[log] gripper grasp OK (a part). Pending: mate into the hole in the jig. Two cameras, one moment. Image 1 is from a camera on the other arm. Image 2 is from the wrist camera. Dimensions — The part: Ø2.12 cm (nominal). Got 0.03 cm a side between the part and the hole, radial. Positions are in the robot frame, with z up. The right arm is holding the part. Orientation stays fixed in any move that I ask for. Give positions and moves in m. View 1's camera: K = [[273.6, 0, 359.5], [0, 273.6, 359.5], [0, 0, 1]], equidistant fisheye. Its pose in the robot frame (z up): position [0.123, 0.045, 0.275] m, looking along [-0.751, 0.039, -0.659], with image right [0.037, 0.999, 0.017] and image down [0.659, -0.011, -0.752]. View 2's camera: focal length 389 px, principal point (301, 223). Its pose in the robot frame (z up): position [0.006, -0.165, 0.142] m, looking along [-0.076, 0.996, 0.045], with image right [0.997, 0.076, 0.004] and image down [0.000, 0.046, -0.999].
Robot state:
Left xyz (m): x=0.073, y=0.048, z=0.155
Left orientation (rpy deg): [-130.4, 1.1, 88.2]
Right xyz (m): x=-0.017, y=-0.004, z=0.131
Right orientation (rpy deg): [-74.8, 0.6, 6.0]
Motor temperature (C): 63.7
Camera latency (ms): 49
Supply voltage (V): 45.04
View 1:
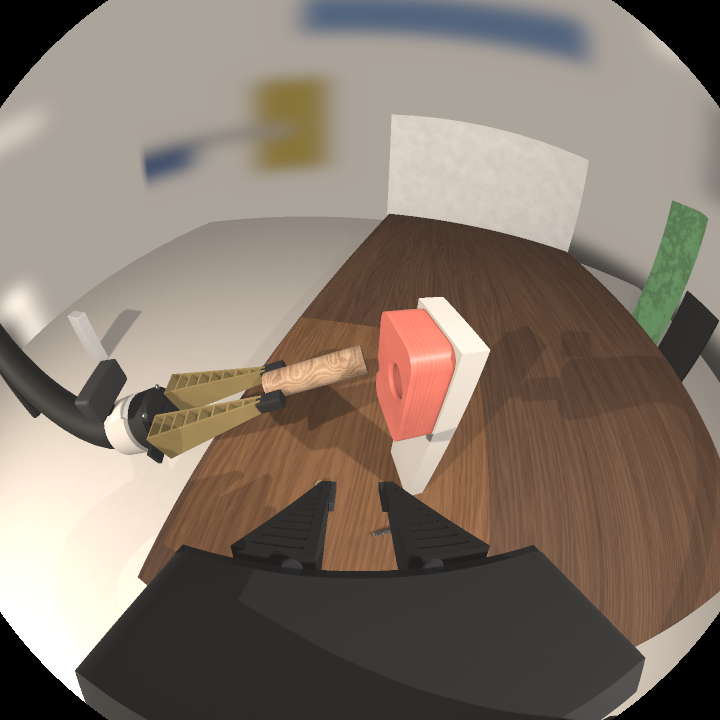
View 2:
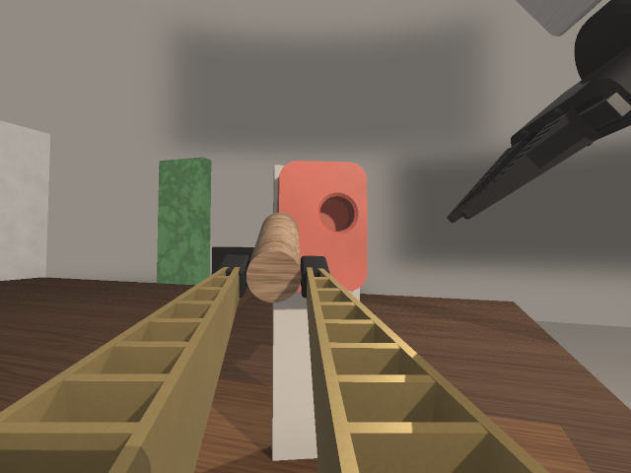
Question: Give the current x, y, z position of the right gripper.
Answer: x=-0.017, y=-0.004, z=0.131
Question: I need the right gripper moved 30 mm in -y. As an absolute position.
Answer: x=-0.017, y=-0.034, z=0.131
